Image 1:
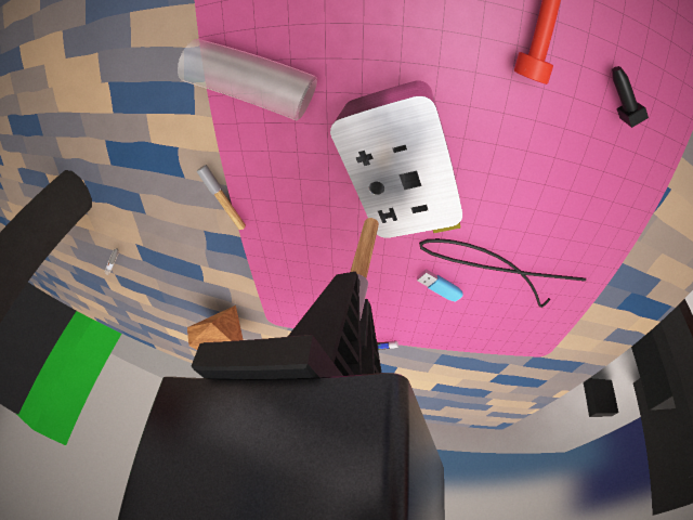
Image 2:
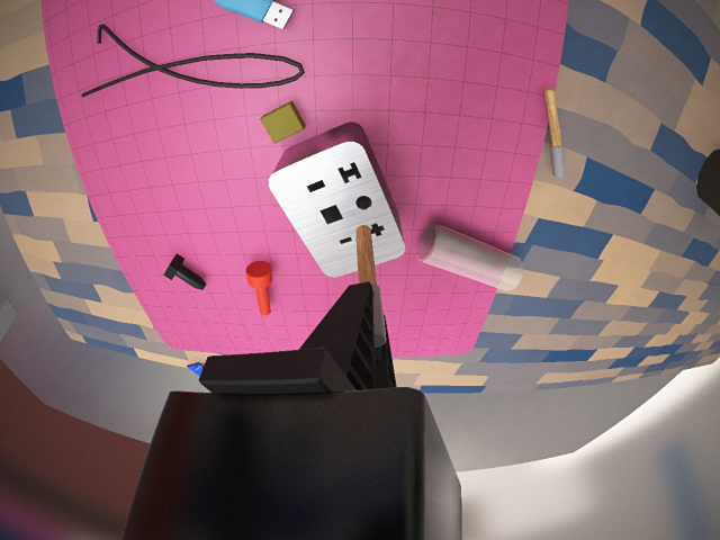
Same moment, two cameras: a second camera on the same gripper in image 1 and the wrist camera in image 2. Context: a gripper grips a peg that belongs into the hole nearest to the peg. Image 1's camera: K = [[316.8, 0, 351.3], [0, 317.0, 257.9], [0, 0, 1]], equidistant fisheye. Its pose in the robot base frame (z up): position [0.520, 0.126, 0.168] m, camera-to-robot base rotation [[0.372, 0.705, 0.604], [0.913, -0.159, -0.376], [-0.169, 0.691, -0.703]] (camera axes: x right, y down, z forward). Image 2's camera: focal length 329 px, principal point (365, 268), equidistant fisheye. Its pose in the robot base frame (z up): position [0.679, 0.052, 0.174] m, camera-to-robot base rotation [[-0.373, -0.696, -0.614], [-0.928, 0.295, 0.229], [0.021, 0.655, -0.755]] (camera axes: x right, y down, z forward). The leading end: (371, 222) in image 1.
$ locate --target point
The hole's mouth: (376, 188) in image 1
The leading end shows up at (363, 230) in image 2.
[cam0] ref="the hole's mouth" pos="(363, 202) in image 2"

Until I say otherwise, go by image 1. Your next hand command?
Move the peg 0.9 mm left and 1.6 mm toward the camera. Then guide it straight in.
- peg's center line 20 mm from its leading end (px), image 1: (364, 250)
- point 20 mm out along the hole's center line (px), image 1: (372, 209)
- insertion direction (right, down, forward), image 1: [0.17, -0.69, 0.70]
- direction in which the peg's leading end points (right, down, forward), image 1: [0.20, -0.67, 0.72]
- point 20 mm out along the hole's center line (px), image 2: (364, 223)
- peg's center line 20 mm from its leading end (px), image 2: (365, 258)
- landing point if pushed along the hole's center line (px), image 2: (362, 200)
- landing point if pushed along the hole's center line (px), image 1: (378, 191)
